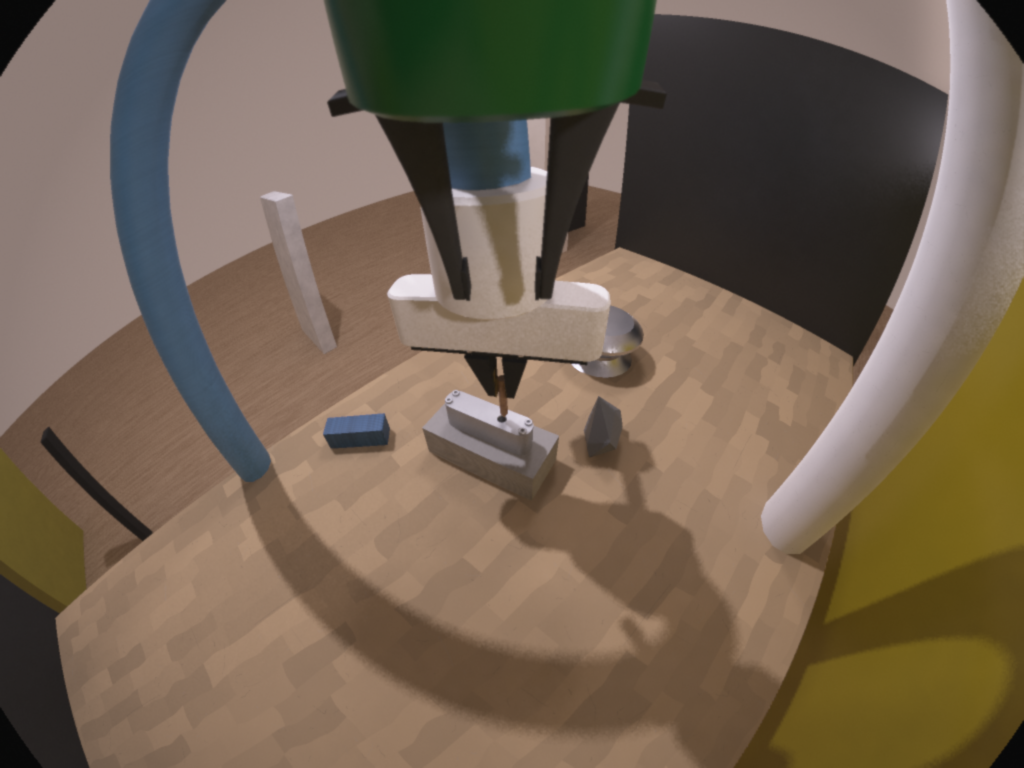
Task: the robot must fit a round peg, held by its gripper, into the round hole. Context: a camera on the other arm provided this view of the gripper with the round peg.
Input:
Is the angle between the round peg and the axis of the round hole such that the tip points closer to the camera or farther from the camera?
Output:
Farther
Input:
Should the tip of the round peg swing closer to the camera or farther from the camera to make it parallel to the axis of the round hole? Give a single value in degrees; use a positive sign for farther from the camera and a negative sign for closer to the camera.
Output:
-4
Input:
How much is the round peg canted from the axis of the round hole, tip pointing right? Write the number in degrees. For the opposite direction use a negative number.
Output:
1
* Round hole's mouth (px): [501, 418]
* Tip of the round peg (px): [504, 415]
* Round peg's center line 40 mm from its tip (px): [501, 382]
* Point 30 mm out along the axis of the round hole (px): [500, 393]
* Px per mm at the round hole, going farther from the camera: 0.9
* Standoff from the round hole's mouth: 5 mm
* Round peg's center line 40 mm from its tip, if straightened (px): [502, 379]
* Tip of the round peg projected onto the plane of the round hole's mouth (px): [504, 419]
